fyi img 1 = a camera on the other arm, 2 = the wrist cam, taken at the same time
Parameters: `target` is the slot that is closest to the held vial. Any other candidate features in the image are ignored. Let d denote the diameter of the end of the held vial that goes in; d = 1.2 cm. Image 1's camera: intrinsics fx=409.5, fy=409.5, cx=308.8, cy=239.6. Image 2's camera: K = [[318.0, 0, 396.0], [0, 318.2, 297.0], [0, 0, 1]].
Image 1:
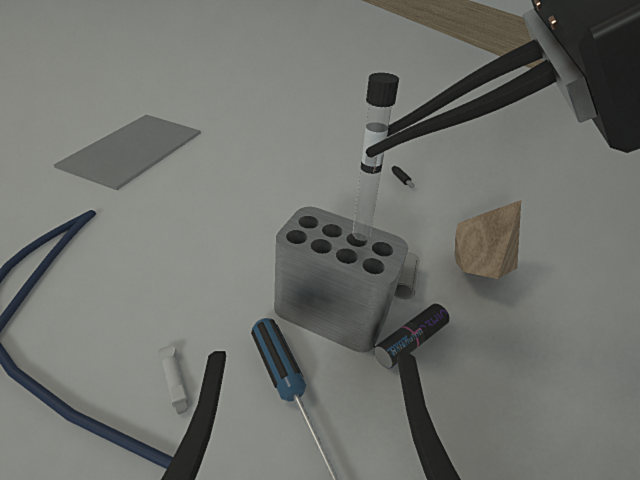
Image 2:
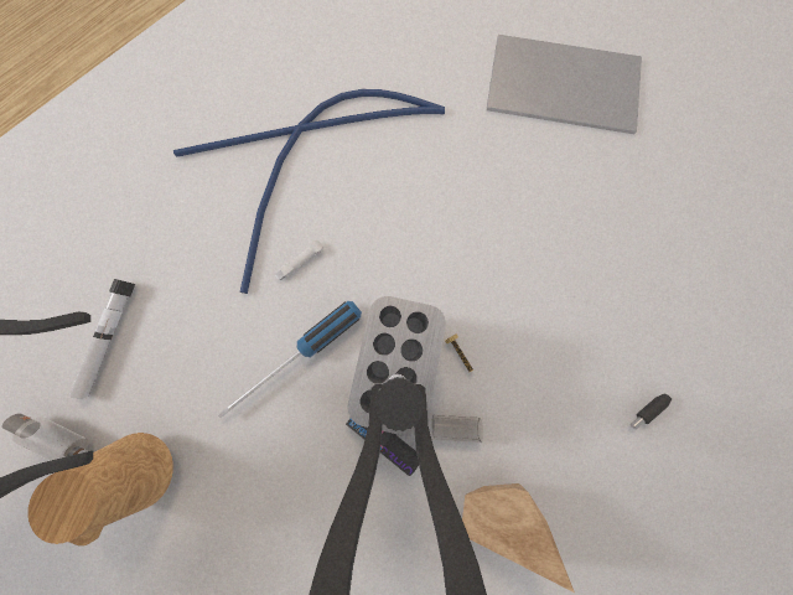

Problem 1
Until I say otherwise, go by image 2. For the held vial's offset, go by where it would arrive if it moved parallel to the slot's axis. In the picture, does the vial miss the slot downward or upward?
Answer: It misses downward in the picture.
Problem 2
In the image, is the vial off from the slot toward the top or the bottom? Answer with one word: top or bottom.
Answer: bottom
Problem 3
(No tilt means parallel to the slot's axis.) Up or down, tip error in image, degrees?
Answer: Down 3°
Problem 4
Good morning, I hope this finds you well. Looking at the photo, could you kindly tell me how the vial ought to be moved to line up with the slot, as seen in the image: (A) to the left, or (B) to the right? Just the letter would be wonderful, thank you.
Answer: B
